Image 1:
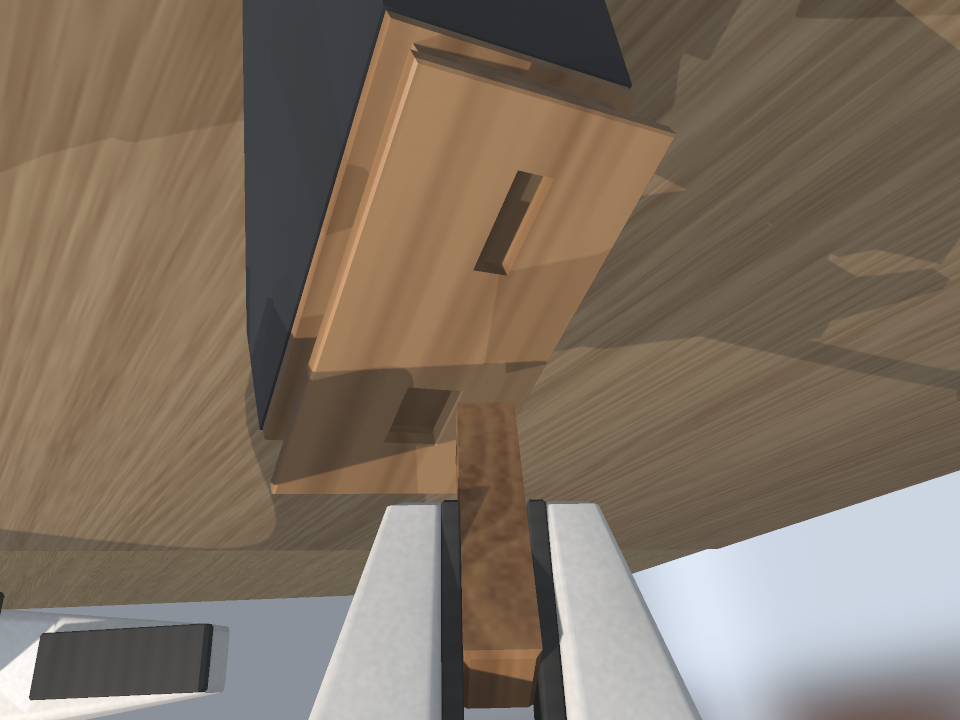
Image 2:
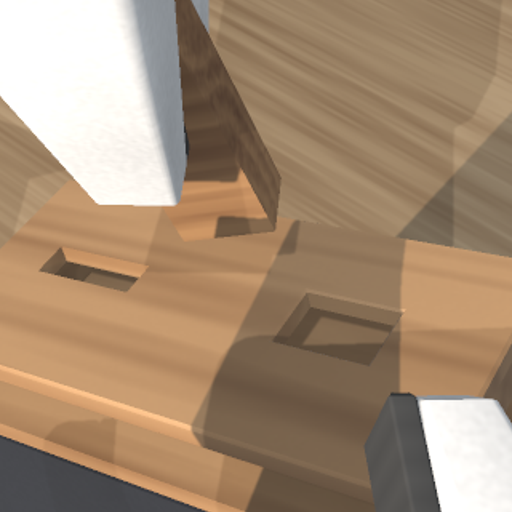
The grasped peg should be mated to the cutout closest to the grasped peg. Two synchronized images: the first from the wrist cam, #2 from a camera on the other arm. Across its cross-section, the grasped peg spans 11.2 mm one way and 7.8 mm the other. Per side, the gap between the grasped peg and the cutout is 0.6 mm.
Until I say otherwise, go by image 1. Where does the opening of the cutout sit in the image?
(422, 418)
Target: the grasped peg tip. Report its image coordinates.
(483, 428)
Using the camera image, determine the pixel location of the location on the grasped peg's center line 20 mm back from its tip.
(491, 545)
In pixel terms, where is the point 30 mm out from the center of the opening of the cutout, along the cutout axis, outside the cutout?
(478, 581)
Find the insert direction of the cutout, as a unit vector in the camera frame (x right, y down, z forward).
[-0.30, -0.67, 0.68]
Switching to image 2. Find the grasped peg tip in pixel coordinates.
(234, 212)
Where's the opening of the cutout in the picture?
(335, 325)
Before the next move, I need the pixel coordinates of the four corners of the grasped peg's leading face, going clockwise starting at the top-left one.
(198, 196), (277, 186), (272, 230), (191, 239)
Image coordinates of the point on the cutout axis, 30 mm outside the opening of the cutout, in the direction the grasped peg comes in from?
(285, 111)
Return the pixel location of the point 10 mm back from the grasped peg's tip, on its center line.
(204, 160)
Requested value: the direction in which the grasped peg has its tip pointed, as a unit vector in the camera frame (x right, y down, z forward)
[0.41, 0.61, 0.68]
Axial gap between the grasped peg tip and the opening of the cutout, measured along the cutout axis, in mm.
13.1 mm
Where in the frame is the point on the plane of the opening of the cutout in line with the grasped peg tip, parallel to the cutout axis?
(257, 296)
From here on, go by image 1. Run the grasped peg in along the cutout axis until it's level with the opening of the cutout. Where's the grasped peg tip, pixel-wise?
(457, 366)
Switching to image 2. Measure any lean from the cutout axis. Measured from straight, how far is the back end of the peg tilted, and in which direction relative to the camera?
13°, toward the camera
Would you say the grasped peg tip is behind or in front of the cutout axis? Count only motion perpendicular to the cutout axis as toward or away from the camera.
Behind
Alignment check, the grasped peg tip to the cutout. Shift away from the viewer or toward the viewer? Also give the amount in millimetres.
8.5 mm toward
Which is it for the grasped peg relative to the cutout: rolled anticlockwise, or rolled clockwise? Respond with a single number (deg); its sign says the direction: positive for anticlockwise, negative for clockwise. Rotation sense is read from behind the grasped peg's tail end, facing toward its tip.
20
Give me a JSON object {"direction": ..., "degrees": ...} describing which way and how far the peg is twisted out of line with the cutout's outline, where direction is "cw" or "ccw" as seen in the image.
{"direction": "ccw", "degrees": 20}
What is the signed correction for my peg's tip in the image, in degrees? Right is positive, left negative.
-9°
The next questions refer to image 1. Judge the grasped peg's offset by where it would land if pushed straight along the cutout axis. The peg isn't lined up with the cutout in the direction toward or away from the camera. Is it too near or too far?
Too near
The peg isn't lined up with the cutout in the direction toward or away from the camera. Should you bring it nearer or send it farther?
Farther
